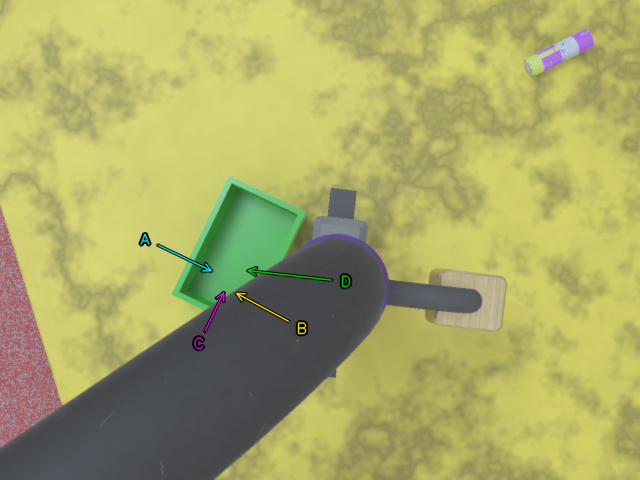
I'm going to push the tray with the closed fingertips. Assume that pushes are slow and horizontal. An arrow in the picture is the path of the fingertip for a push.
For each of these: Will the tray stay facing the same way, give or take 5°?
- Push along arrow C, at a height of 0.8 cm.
Yes.
